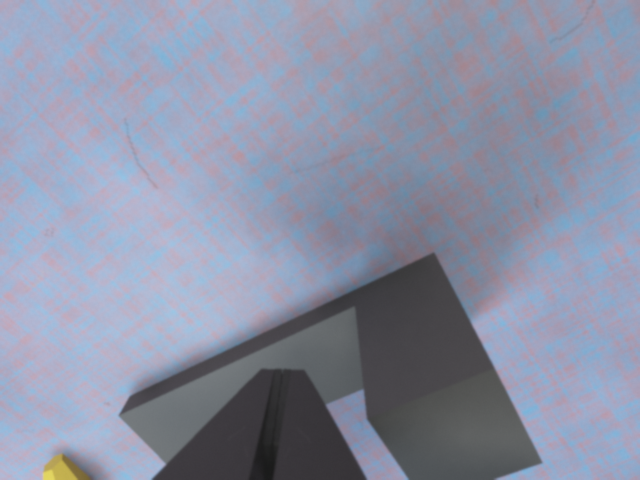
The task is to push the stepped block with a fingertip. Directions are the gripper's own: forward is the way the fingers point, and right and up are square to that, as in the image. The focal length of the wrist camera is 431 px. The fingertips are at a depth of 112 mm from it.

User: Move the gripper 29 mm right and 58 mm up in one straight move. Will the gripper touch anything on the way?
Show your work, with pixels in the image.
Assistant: Path of the gripper's tip: (283, 390) to (420, 174)
Height above the table: 43 mm to 43 mm
Nothing is in the way.
Answer: No.

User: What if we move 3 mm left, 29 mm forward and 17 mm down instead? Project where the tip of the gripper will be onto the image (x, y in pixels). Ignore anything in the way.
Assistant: (282, 367)

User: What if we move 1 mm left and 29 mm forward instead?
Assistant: (288, 326)

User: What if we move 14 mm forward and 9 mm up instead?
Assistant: (287, 330)

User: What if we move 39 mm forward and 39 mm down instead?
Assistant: (294, 394)

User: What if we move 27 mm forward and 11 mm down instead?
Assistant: (292, 356)
